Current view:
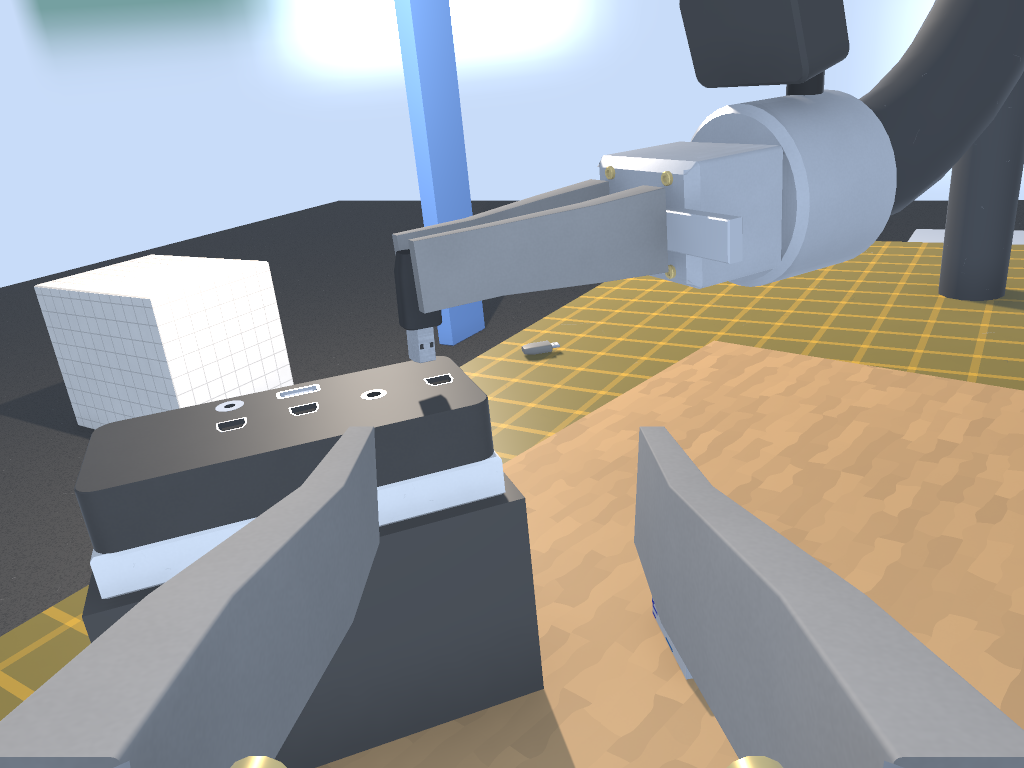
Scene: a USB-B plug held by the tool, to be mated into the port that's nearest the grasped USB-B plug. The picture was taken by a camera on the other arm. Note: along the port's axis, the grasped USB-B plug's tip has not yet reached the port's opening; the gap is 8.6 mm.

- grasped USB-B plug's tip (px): (424, 359)
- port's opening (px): (439, 380)
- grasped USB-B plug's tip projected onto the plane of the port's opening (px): (427, 382)
